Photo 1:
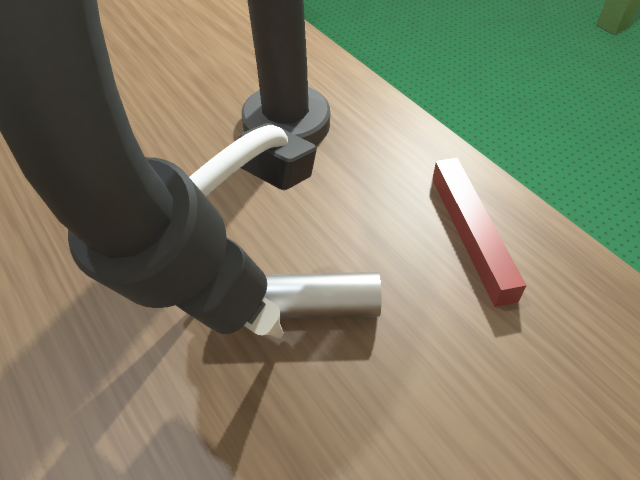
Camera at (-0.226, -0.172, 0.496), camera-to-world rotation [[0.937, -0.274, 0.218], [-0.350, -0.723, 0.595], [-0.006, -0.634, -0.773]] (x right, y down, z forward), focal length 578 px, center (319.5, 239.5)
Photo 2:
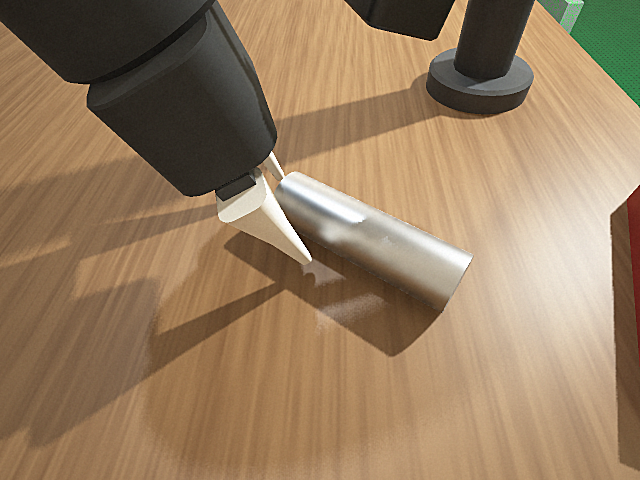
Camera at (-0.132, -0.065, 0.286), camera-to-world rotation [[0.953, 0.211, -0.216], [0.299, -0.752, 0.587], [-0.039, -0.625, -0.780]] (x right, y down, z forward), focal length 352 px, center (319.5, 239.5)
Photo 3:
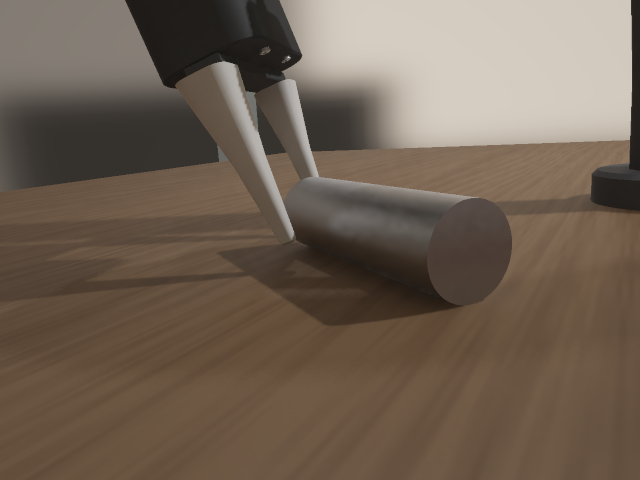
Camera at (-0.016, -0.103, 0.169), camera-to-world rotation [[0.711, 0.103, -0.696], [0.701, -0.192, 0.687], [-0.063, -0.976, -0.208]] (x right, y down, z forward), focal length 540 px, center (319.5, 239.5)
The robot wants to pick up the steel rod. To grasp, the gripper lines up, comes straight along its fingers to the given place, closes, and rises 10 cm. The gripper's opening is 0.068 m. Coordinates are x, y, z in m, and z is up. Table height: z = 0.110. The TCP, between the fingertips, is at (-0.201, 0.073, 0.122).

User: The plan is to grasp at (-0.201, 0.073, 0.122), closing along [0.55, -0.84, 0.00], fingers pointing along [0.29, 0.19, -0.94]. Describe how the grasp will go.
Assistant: It slips out as the fingers close.
